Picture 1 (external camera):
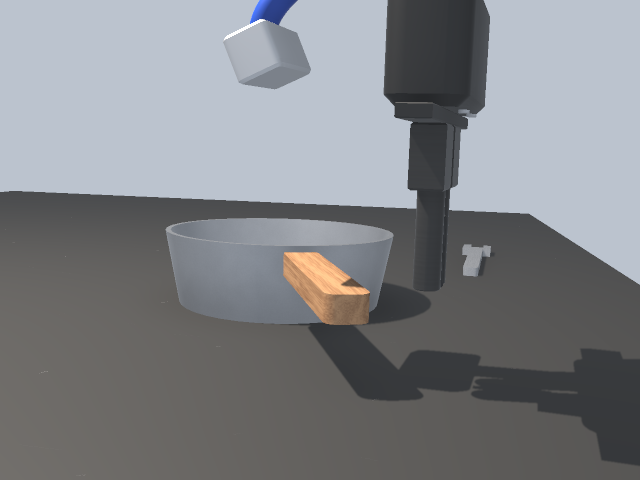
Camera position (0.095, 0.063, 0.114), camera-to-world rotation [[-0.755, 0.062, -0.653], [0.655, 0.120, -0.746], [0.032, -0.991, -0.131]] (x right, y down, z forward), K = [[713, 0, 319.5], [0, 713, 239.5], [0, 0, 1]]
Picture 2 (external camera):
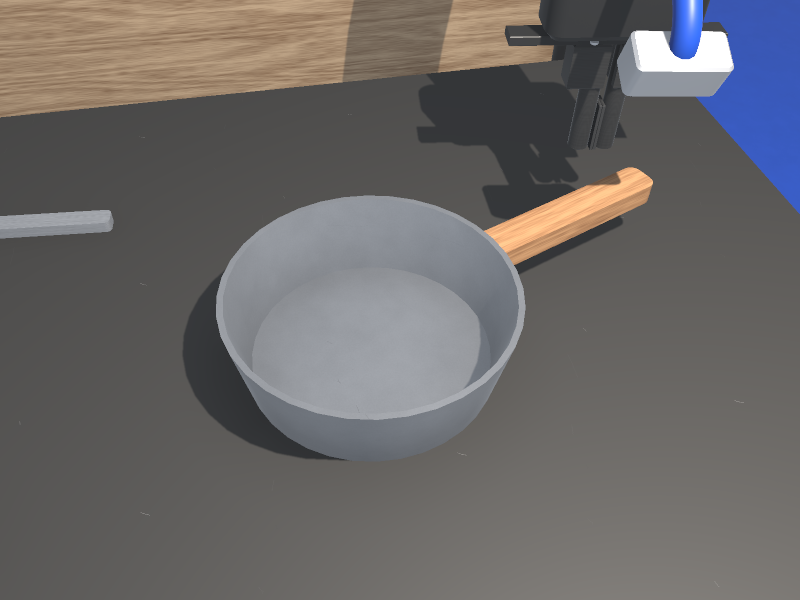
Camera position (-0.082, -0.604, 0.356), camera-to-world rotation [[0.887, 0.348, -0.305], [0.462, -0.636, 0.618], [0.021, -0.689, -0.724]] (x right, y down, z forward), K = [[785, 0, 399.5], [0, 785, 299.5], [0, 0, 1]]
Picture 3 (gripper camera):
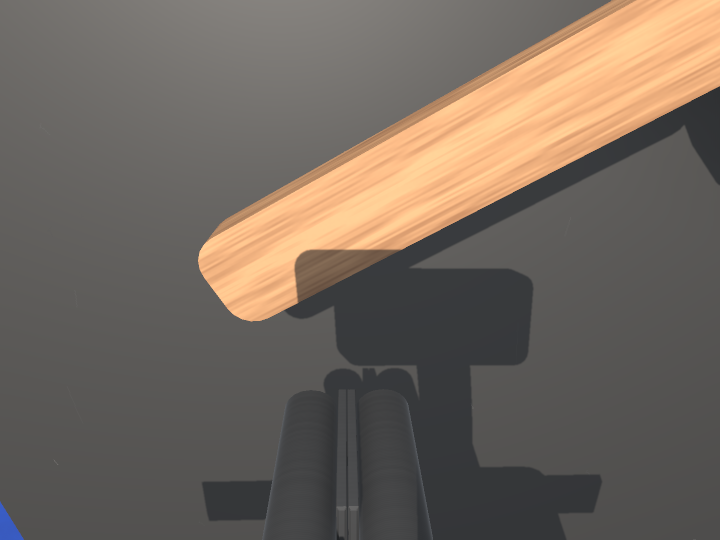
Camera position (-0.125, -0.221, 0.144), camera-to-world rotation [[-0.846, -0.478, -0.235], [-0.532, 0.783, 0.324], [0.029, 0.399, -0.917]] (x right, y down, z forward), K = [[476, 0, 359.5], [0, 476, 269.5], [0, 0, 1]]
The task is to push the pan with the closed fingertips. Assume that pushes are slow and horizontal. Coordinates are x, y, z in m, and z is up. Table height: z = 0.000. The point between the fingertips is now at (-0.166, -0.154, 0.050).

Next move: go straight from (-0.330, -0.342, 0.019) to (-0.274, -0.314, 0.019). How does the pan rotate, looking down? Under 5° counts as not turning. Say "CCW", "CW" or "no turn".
CW

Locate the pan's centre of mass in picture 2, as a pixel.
(383, 328)
